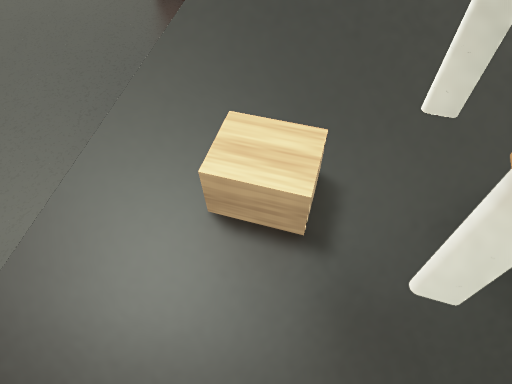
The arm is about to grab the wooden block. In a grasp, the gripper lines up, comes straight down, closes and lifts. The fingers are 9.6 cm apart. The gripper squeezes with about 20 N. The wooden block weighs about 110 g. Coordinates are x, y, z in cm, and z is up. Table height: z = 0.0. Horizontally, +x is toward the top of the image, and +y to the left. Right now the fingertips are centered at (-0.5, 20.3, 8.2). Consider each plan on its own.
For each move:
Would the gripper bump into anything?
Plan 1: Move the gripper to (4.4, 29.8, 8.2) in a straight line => No.
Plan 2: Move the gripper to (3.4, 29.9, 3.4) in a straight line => Yes.
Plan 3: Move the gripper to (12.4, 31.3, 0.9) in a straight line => Yes.
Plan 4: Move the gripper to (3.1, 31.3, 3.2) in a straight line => Yes.
